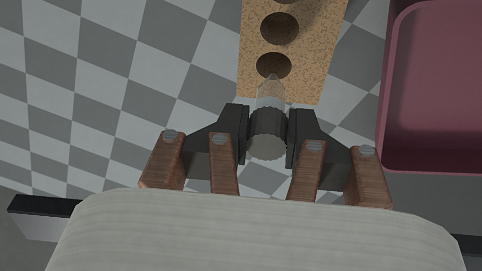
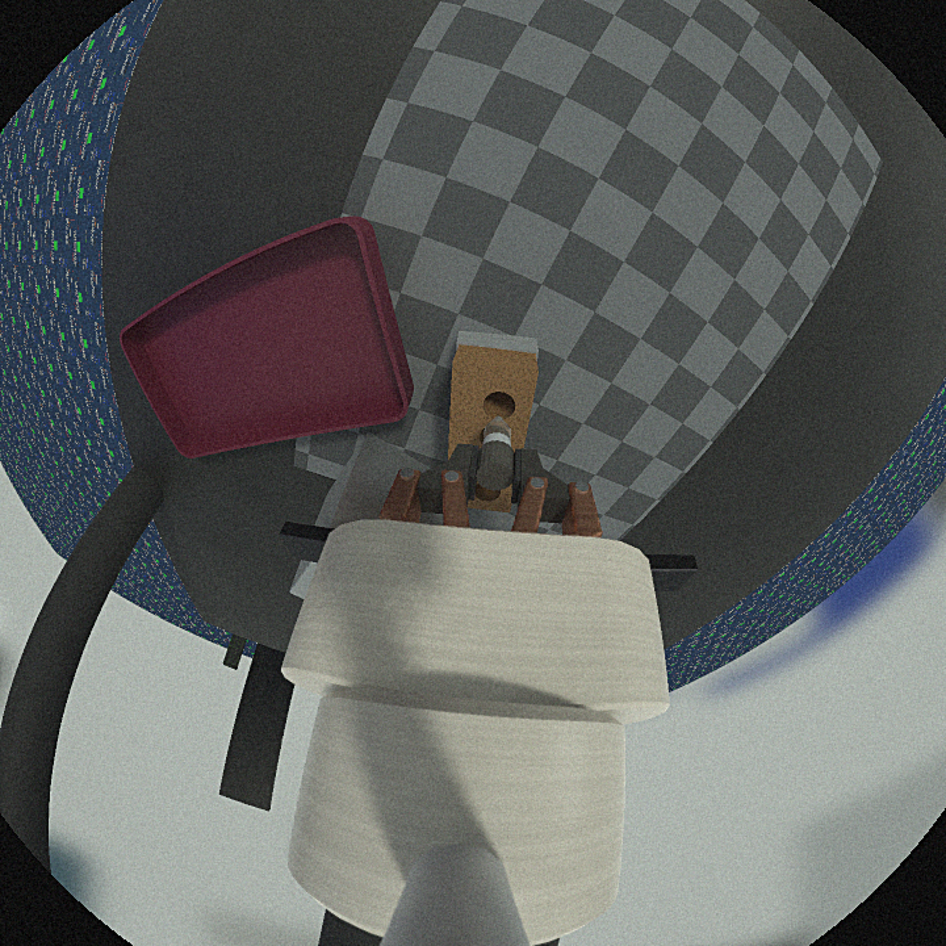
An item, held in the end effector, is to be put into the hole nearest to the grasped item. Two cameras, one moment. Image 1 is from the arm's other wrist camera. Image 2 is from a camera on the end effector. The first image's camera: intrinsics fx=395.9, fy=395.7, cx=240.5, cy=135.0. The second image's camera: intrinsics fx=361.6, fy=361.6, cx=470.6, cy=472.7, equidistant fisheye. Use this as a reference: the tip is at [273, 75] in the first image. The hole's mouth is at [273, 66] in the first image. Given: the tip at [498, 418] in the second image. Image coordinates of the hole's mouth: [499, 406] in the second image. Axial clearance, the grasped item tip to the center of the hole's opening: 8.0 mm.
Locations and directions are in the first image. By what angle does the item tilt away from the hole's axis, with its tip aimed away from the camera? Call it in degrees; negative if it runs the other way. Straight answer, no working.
1.5

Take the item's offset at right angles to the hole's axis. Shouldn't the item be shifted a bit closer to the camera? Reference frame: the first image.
No

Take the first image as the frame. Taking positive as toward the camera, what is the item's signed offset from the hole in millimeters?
+2 mm

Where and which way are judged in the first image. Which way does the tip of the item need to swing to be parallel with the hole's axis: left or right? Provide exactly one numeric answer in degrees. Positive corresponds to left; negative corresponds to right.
0.8

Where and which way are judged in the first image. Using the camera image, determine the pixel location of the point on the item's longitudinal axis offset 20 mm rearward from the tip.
[269, 111]

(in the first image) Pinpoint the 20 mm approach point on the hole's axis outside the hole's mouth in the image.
[271, 100]

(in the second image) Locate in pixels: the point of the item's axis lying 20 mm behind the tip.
[496, 446]

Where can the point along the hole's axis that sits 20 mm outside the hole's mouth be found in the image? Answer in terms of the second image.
[497, 430]

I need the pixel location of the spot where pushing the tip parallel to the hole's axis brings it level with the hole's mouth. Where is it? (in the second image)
[498, 409]

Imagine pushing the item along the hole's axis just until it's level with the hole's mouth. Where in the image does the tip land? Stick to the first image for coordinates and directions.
[274, 63]

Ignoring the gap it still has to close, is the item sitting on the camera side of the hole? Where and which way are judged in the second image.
No

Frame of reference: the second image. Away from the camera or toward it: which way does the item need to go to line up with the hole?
toward
